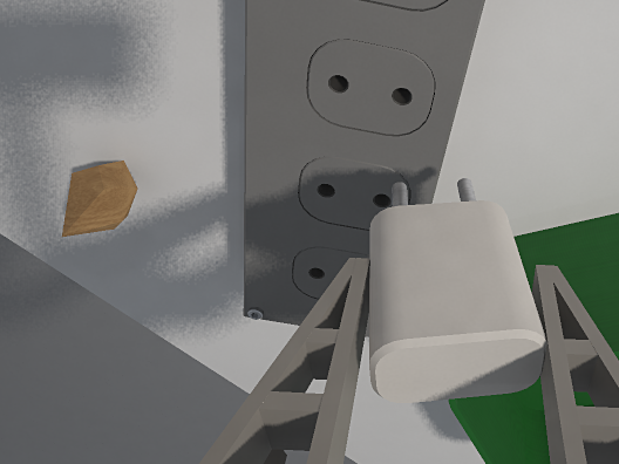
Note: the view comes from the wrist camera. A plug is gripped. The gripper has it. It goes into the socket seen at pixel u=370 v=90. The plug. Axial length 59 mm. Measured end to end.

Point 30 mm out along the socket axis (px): [352, 150]
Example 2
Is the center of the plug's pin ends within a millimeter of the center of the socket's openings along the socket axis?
No
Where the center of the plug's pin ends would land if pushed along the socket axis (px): [434, 152]
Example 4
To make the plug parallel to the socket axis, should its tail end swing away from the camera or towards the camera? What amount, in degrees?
2.9 degrees away
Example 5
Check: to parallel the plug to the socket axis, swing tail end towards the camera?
No
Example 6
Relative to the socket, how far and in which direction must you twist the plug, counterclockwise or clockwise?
Twist it 11.2° clockwise.
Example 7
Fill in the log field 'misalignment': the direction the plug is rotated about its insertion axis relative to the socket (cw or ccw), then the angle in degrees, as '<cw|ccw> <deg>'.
ccw 11.2
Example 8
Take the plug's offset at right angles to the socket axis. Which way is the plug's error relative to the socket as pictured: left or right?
Right
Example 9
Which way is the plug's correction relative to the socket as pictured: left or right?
Left
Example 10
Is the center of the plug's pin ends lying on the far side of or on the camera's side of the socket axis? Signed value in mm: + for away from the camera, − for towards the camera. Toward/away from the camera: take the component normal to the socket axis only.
18.3
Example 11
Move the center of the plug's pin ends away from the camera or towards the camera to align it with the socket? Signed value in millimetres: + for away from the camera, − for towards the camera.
-18.3
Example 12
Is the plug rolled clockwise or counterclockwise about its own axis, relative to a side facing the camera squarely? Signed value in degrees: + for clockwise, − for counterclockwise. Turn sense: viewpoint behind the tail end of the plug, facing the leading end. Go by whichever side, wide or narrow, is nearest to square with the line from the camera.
6.7
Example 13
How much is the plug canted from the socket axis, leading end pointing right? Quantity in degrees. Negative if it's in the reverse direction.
-8.2
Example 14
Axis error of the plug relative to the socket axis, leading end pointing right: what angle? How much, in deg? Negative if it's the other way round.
-8.2
